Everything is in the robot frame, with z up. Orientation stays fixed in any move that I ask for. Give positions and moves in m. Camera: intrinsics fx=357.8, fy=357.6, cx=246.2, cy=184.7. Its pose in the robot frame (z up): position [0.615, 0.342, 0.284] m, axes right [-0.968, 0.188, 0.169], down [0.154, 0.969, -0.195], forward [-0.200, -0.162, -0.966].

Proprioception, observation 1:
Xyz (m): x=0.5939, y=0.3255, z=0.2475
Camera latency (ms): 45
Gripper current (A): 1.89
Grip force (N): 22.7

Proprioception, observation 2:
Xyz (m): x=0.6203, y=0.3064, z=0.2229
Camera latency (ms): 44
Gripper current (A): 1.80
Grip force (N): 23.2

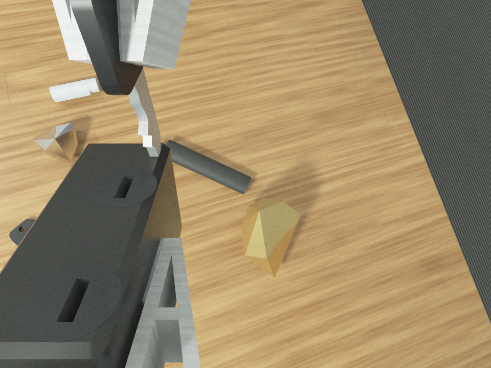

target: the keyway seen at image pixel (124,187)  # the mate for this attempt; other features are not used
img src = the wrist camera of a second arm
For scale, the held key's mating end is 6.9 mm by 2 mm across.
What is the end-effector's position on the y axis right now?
0.3064 m
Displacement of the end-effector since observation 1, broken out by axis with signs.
x=0.0264, y=-0.0191, z=-0.0246
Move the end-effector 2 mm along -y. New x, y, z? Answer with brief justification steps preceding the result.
Now at x=0.6203, y=0.3064, z=0.2229
Move by x=0.0000, y=-0.0020, z=0.0000
x: 0.6203 + 0.0000 = 0.6203
y: 0.3064 - 0.0020 = 0.3044
z: 0.2229 + 0.0000 = 0.2229
=> x=0.6203, y=0.3044, z=0.2229
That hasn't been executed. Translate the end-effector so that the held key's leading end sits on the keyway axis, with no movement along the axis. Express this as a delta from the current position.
x=0.0068, y=0.0079, z=0.0071
